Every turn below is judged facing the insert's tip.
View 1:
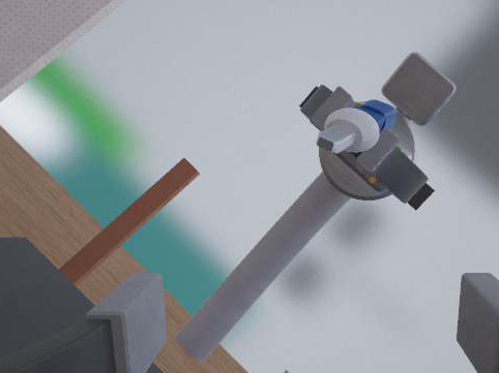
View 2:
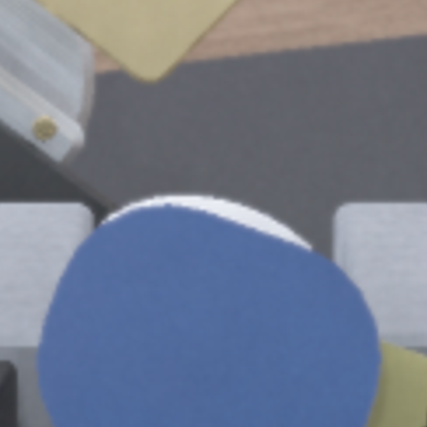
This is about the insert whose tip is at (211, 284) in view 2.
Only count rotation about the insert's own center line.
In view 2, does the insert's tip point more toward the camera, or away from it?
away

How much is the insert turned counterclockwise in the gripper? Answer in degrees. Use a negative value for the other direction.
20
